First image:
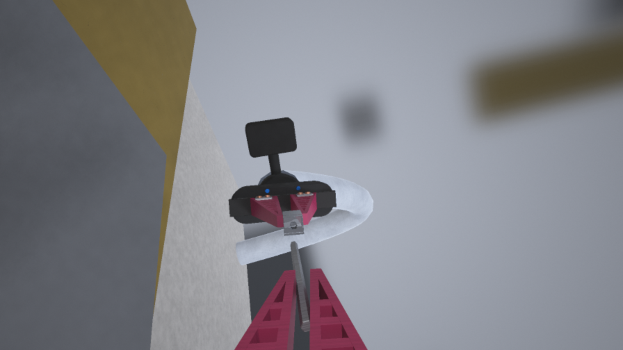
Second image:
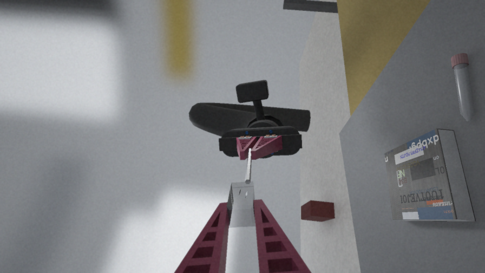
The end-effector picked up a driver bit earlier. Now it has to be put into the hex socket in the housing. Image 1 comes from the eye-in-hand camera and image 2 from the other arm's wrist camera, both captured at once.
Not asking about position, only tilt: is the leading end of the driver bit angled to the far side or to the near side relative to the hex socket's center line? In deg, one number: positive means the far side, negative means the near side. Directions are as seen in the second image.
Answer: -2.9
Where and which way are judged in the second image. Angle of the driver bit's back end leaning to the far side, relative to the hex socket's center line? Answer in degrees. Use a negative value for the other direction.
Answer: +2.9
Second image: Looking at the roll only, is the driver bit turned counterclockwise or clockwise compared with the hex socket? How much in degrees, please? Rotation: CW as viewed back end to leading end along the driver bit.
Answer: Can't tell exactly from this view: somewhere between 5.0 deg clockwise and 33.0 deg counterclockwise. A closer look or another angle would help.
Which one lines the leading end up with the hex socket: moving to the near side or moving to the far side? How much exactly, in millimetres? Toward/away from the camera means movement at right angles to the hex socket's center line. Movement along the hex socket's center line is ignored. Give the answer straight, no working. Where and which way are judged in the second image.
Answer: Near side, 5.8 mm
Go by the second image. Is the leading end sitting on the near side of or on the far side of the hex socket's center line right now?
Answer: Far side
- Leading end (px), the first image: (293, 244)
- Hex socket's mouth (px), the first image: (293, 225)
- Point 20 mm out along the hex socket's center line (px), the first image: (295, 232)
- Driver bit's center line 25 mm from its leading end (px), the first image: (296, 259)
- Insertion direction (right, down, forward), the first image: [-0.11, -0.04, 0.99]
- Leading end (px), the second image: (247, 182)
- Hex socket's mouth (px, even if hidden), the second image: (243, 190)
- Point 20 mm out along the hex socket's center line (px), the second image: (244, 176)
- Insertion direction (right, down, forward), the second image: [-0.05, 0.28, -0.96]
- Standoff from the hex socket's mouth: 23.1 mm
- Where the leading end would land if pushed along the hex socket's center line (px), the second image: (246, 199)
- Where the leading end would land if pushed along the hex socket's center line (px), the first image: (292, 234)
